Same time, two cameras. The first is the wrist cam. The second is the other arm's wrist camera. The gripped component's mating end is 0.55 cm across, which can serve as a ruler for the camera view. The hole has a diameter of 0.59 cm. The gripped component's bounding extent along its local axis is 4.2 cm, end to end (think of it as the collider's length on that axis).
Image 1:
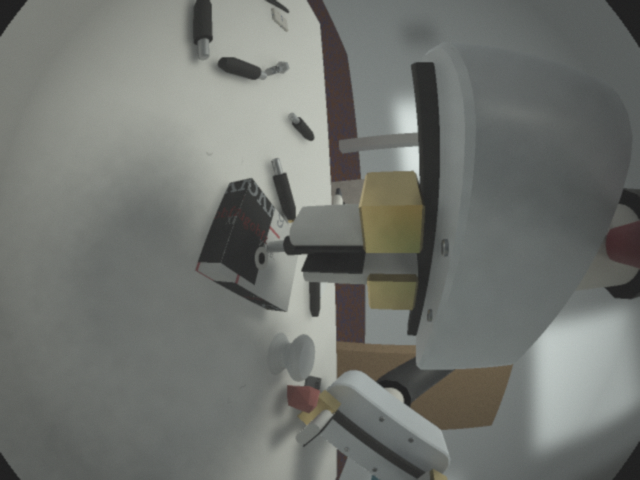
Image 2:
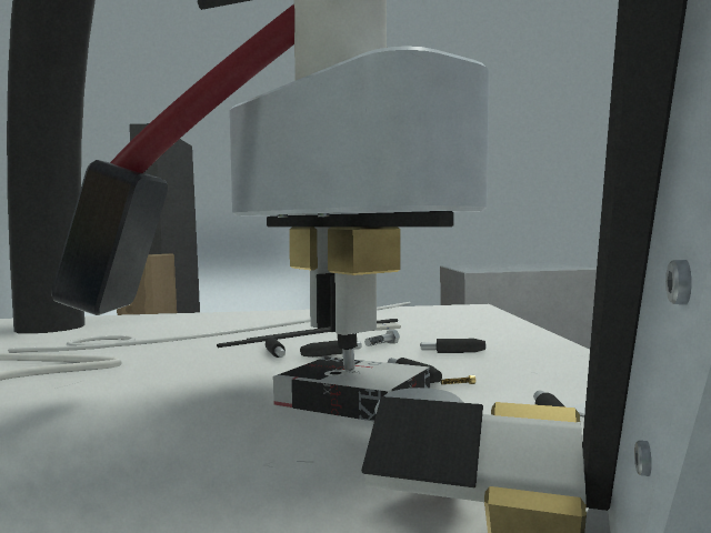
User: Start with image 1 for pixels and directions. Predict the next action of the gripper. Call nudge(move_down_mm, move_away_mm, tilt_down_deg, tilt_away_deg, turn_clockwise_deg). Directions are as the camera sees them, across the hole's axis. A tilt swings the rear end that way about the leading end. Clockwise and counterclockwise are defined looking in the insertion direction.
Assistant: nudge(5.2, -6.3, 3, 3, 0)
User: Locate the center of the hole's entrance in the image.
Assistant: (261, 258)
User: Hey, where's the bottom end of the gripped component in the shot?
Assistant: (269, 247)
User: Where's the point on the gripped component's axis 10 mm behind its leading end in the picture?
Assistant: (286, 245)
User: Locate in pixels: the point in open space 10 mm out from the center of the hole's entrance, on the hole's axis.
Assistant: (280, 258)
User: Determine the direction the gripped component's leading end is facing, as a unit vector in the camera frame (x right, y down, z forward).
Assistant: [-0.91, 0.08, 0.40]
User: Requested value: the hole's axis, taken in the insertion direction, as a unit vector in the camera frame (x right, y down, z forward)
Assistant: [-0.94, 0.03, 0.35]
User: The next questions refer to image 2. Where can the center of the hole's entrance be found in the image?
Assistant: (335, 373)
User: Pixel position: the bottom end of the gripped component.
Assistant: (349, 369)
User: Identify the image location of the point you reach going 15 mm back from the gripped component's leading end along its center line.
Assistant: (347, 338)
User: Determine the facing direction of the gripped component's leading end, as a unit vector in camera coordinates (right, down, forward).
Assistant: [0.08, 1.00, 0.01]
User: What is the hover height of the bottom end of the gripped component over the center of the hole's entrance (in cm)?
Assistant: 0.03 cm
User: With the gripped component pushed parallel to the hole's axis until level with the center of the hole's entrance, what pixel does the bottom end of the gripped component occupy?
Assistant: (349, 370)
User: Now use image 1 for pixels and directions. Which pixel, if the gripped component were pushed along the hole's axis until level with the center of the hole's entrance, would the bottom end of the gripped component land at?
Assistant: (268, 247)
